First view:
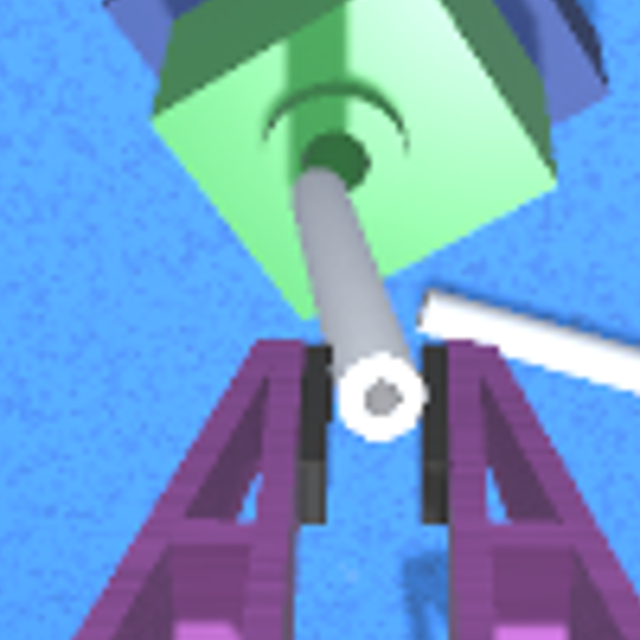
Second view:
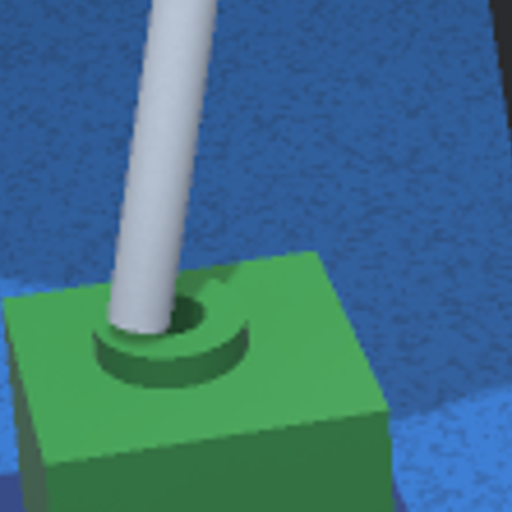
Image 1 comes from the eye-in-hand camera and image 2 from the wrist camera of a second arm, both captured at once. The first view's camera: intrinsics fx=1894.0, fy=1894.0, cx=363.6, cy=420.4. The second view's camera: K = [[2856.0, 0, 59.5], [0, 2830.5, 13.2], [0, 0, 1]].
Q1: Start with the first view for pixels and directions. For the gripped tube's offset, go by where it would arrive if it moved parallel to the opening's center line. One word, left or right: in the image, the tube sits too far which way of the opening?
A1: left
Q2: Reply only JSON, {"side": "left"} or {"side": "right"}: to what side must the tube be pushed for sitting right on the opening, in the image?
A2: {"side": "right"}
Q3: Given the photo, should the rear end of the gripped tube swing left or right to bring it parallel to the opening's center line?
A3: Left
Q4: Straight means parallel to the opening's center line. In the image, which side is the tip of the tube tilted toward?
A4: Left
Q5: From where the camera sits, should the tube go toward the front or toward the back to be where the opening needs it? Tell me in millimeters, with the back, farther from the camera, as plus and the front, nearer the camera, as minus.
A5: -4.3 mm
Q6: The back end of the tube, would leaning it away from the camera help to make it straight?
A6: Yes
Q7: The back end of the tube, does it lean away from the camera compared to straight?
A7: No
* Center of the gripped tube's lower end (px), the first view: (319, 197)
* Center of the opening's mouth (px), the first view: (335, 162)
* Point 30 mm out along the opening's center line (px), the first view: (327, 289)
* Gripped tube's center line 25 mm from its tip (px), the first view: (332, 241)
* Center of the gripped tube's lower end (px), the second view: (138, 322)
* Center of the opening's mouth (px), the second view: (168, 314)
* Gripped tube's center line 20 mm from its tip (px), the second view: (162, 156)
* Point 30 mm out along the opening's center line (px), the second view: (151, 88)
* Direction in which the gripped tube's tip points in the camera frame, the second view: [-0.13, 0.96, 0.23]
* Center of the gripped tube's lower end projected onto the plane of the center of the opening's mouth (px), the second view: (139, 331)
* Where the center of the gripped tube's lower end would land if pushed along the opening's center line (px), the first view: (319, 192)
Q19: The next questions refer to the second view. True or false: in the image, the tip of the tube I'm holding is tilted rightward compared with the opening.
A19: False
